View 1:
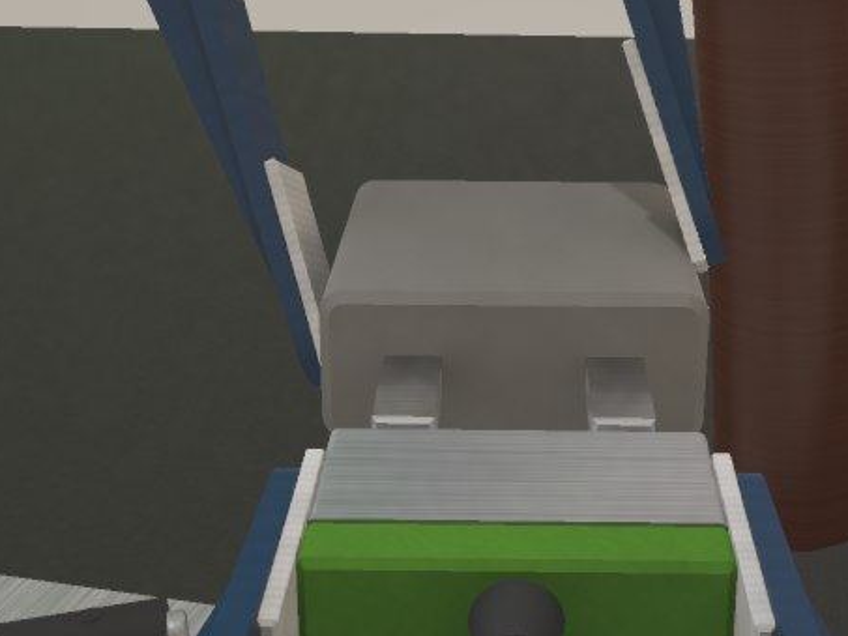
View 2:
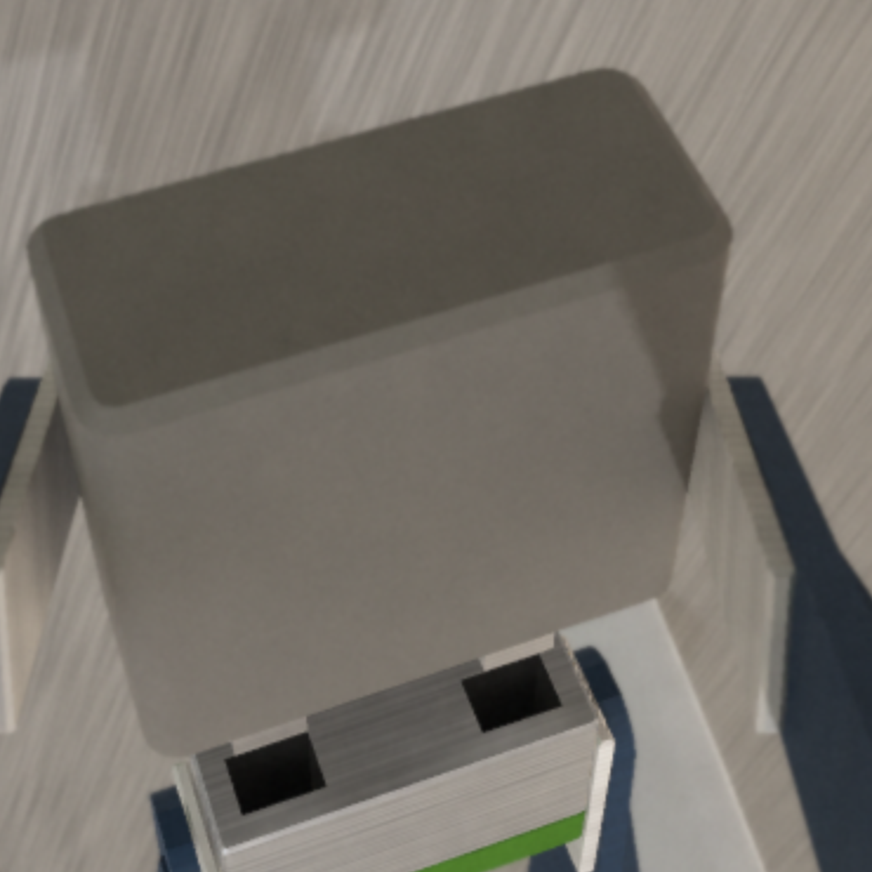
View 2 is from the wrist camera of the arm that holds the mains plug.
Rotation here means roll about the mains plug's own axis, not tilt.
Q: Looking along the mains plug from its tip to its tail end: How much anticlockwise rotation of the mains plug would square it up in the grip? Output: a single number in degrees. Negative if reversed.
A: 20
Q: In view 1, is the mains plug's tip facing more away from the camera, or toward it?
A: Toward
